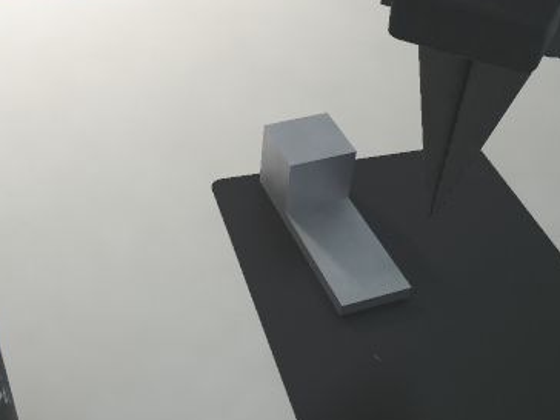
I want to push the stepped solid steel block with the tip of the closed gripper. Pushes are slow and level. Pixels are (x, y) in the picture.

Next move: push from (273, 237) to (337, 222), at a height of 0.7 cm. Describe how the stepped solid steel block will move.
It slides, and turns counterclockwise by about 30° (seen from above).
